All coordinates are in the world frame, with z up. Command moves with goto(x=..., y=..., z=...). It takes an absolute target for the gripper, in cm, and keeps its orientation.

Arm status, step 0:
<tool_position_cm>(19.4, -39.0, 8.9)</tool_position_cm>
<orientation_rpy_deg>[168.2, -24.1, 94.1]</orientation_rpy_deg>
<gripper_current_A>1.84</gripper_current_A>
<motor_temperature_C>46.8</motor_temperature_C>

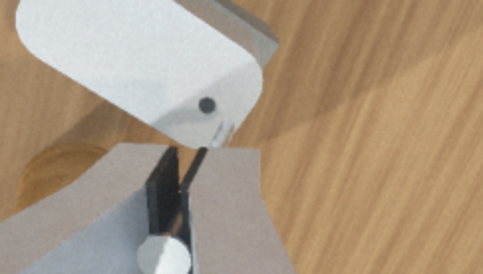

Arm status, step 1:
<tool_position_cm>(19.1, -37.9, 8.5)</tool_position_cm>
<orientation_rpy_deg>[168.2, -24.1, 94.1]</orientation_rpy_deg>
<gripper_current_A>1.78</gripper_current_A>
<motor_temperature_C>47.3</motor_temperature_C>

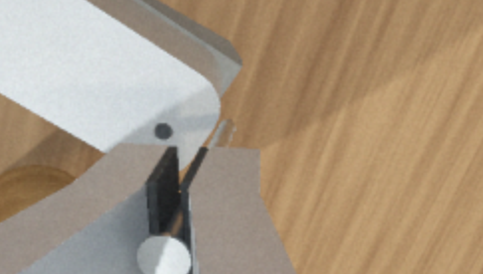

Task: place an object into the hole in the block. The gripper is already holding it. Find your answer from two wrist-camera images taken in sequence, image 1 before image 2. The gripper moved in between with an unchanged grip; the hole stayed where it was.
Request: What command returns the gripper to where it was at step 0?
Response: goto(x=19.4, y=-39.0, z=8.9)
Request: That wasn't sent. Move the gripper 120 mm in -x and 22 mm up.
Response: goto(x=7.1, y=-37.9, z=10.7)
